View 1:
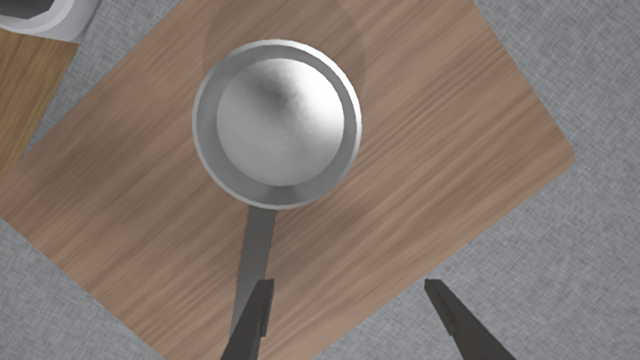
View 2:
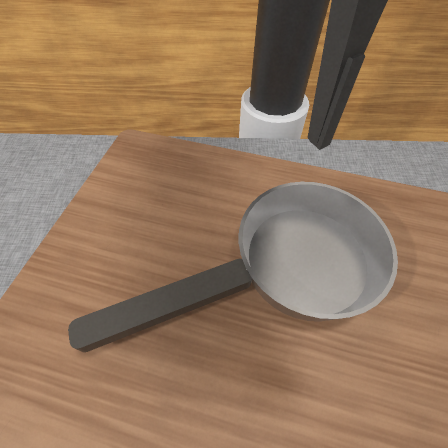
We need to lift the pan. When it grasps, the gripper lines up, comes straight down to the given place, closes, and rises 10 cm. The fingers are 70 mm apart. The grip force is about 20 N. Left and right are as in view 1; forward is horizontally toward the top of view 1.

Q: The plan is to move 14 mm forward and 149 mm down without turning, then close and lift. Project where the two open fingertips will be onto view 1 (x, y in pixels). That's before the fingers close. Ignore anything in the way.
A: (291, 177) and (373, 177)

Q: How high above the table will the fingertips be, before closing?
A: 23 mm

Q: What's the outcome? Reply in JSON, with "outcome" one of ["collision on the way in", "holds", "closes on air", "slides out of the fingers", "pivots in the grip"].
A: {"outcome": "pivots in the grip"}
